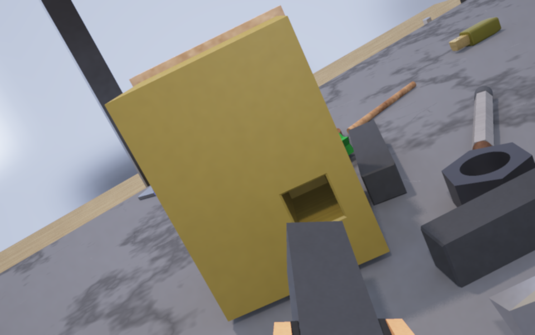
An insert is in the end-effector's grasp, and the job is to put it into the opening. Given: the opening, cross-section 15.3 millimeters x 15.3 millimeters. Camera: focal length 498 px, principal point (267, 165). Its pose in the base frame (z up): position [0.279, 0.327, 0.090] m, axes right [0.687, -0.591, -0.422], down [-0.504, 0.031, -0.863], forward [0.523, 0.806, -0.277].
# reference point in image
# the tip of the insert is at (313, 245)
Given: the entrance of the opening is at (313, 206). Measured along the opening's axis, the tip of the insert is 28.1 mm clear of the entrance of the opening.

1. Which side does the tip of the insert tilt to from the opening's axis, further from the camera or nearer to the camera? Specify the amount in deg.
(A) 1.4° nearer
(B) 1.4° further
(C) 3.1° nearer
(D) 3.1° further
C
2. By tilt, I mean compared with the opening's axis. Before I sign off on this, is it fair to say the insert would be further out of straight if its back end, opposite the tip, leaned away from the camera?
Yes
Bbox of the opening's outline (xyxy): [281, 175, 344, 235]
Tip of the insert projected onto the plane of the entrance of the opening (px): (302, 206)
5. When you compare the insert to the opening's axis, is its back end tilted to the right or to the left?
Left
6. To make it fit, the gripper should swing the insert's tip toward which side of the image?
Left
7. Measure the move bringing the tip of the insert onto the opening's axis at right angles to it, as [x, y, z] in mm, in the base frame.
[2.5, -2.0, -1.4]
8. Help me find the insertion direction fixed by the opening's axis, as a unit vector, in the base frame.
[0.62, 0.79, 0.00]
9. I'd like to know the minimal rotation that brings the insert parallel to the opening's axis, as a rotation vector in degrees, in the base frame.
[-2, 2, 3]
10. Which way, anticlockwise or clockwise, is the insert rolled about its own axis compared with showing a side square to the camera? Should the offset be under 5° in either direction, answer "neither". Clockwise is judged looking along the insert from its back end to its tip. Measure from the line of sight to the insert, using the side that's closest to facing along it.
Clockwise
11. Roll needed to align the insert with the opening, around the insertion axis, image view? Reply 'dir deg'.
ccw 23.5
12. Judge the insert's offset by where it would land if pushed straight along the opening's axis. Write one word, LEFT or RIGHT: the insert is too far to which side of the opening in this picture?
LEFT
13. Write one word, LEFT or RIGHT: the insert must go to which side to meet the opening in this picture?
RIGHT
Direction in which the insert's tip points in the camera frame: [-0.02, -0.35, 0.94]
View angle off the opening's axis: 22.6°
